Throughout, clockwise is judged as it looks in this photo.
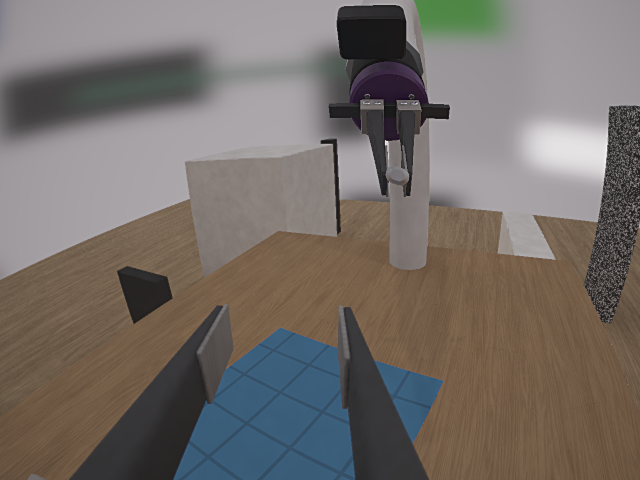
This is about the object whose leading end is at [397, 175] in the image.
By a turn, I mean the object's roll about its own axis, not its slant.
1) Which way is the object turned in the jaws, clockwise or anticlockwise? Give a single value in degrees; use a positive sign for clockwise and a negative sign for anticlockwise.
+17
